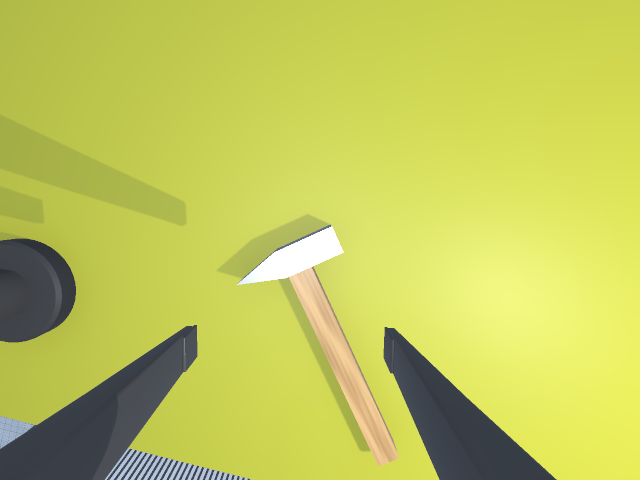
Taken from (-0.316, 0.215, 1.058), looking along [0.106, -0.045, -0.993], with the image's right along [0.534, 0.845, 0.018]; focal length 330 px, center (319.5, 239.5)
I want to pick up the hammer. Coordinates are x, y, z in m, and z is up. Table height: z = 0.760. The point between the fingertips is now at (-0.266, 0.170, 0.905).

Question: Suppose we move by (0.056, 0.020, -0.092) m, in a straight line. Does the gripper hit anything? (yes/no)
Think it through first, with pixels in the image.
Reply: Path of the gripper's tip: (291, 341) to (359, 336)
Height above the table: 0.145 m to 0.053 m
Nothing is in the way.
Answer: no

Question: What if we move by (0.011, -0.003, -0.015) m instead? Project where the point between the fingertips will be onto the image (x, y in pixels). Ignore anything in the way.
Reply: (300, 349)

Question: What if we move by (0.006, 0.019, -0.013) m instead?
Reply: (329, 321)
